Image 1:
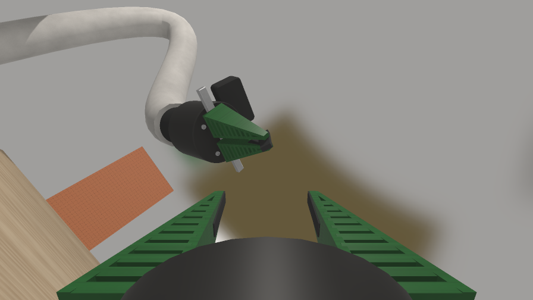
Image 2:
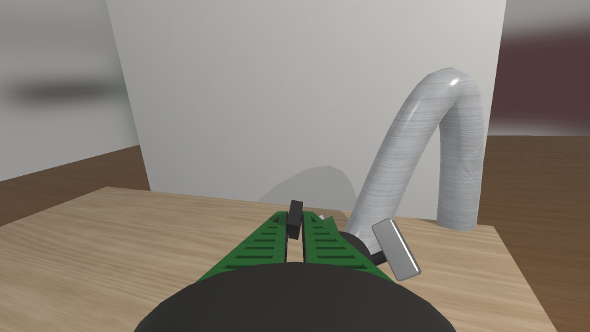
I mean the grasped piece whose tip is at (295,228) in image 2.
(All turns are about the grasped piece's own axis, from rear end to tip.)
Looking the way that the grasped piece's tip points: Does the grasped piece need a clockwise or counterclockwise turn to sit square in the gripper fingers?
counterclockwise
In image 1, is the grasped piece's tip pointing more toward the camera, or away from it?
toward
